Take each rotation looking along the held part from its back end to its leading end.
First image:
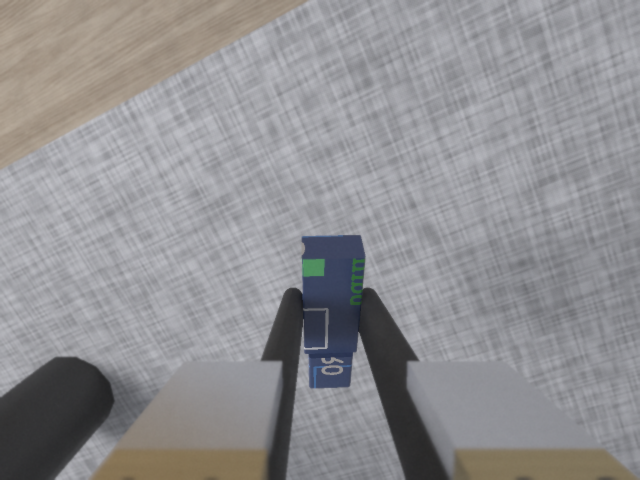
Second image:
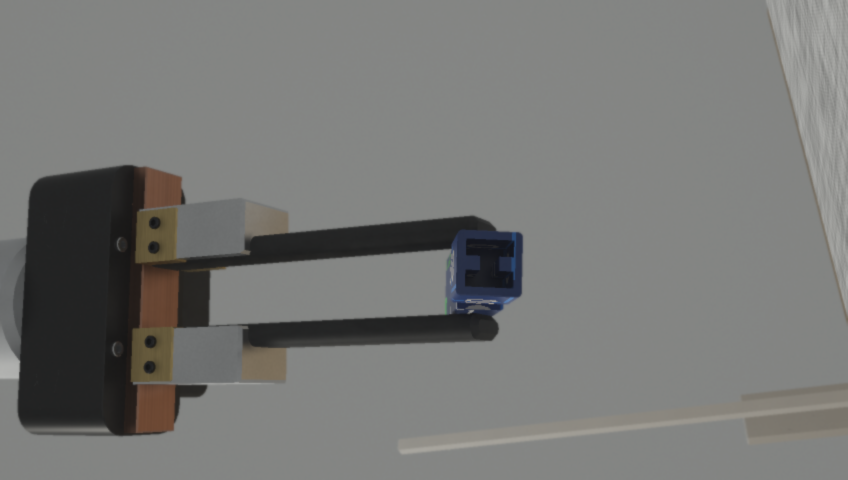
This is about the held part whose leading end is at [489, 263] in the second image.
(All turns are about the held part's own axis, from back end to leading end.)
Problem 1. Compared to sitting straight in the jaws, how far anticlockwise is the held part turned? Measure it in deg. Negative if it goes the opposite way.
+2
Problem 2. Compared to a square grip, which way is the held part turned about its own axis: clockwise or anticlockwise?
anticlockwise
